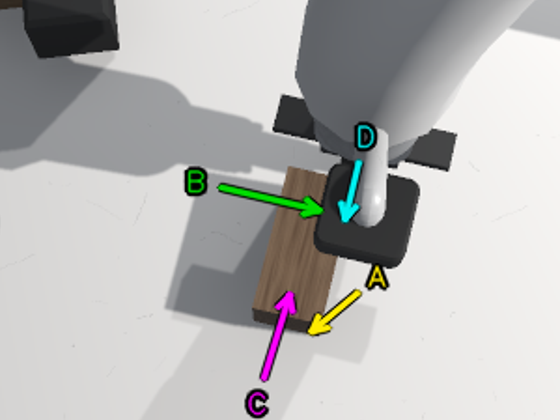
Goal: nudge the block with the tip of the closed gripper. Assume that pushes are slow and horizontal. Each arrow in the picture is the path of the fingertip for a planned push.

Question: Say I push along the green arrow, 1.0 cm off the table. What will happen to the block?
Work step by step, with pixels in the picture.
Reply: The push goes from (221, 187) to (319, 210).
In the picture, it goes mostly right.
The center of mass is at (303, 252).
The push's line passes above the center of mass.
Pushing right, above the center of mass, turns it clockwise.
Answer: It slides, and turns clockwise by about 35° (seen from above).
